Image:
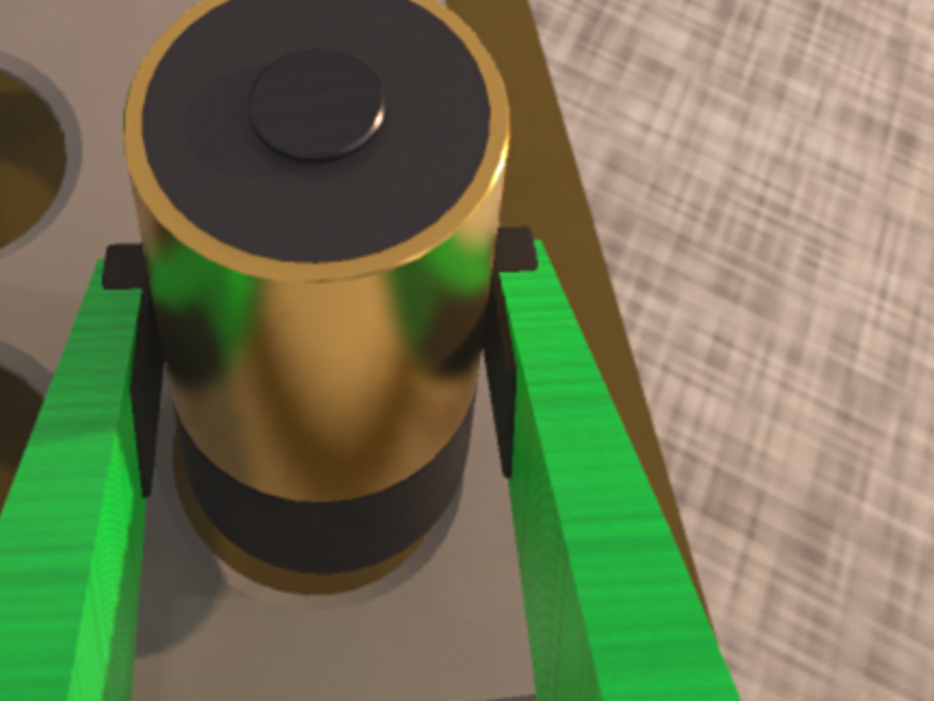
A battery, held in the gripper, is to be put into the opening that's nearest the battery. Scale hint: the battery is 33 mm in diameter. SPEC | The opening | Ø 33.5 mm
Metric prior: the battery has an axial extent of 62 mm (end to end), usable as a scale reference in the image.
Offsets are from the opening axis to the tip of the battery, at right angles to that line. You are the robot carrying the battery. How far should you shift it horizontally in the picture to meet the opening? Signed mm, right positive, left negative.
-0.8 mm

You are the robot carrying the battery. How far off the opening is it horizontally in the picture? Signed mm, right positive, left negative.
+0.8 mm

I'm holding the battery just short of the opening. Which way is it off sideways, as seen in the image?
Right.

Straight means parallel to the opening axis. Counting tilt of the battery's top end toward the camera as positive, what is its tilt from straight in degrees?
3.3°

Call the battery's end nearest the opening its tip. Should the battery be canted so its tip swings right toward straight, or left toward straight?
Left

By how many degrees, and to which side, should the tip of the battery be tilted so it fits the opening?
9.0° to the left

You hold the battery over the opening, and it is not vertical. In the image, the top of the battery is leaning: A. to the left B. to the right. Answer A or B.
A

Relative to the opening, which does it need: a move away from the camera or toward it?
away
